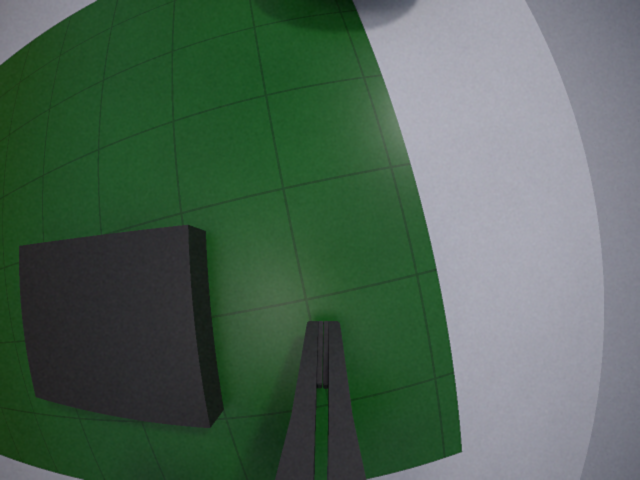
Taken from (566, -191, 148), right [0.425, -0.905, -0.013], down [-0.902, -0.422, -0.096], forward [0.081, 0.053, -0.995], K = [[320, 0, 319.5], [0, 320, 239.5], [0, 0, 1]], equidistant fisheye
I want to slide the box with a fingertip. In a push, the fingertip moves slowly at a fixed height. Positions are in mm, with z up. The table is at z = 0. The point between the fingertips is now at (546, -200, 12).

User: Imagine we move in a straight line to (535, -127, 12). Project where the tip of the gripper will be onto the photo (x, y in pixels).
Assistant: (170, 271)

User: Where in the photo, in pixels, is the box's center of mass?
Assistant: (102, 326)

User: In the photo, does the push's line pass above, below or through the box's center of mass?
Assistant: Above it

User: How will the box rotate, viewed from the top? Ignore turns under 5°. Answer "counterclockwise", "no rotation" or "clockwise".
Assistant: counterclockwise

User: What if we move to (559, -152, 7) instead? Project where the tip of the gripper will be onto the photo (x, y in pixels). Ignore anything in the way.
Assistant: (239, 248)
